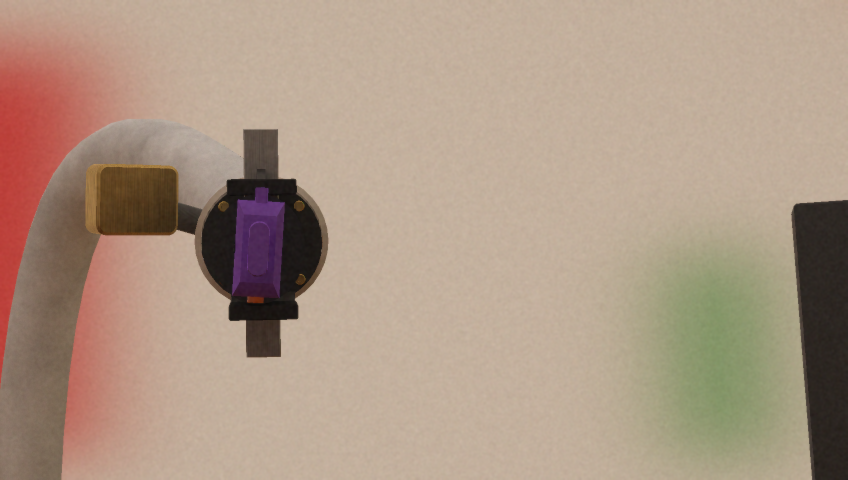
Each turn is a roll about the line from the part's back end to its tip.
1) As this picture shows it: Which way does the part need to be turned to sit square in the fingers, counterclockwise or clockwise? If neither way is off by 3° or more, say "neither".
counterclockwise
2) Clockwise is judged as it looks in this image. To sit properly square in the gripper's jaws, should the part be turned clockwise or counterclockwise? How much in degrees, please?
counterclockwise, 4.2°
